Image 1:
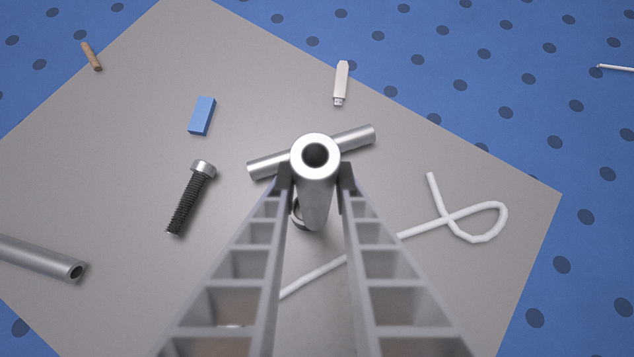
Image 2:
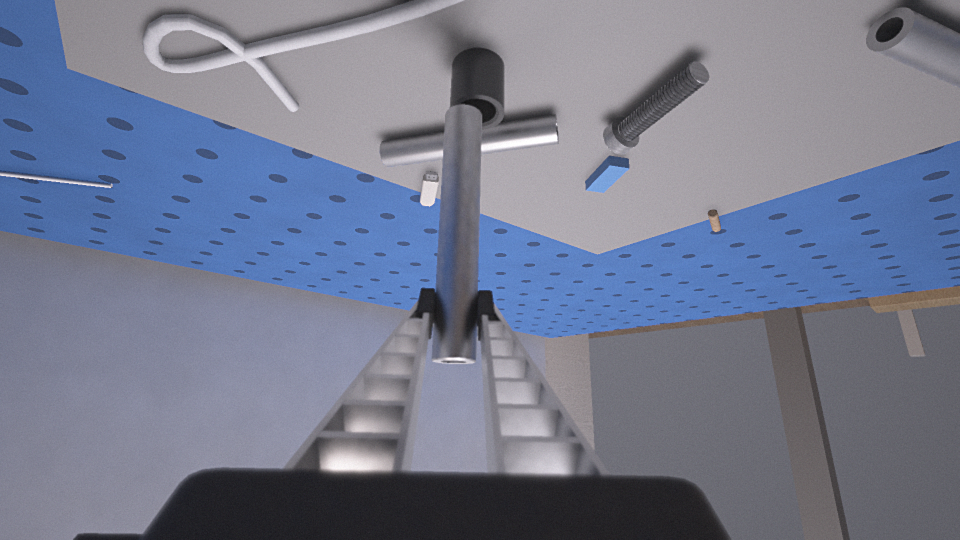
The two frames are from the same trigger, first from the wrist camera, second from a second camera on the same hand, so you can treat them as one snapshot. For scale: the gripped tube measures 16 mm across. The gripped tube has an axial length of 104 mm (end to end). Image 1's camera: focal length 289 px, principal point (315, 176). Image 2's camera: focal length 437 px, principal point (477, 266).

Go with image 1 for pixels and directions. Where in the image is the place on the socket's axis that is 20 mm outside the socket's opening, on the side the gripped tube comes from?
(305, 200)

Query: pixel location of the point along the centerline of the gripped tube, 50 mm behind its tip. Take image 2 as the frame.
(459, 222)

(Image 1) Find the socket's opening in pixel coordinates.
(306, 207)

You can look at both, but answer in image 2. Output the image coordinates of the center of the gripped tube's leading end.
(463, 116)

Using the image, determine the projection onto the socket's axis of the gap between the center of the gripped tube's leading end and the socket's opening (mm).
9.6 mm

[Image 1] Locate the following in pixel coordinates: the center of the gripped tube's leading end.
(315, 218)

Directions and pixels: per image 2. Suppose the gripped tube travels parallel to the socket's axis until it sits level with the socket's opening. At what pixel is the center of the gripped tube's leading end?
(464, 98)

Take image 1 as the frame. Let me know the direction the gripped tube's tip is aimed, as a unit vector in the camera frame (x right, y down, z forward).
[0.00, 0.33, 0.95]

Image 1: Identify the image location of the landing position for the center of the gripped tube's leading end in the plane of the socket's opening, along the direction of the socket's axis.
(315, 221)

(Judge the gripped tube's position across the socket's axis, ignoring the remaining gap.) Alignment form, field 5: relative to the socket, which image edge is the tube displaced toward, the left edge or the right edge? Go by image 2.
Left edge

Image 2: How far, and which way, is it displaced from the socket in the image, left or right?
5.8 mm left

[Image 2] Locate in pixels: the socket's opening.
(476, 113)

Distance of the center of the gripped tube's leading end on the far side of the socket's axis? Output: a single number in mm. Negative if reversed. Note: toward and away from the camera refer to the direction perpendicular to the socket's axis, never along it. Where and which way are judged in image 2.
-9.7

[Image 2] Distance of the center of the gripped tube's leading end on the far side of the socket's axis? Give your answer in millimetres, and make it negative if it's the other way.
-9.7

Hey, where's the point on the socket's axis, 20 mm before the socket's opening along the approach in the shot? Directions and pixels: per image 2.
(475, 151)

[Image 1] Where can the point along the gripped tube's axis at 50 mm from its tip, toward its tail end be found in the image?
(315, 199)
